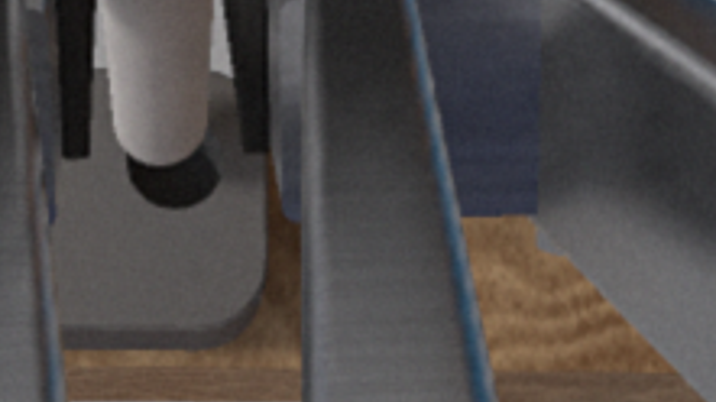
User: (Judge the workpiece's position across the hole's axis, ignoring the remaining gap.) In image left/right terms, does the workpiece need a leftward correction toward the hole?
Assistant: No
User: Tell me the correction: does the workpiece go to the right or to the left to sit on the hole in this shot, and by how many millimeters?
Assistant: To the right, 2 millimeters
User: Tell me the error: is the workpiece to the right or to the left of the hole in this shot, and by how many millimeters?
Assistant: To the left, 2 millimeters
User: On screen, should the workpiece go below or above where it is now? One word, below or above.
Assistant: below
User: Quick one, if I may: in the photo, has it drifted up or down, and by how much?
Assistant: Up, 3 mm
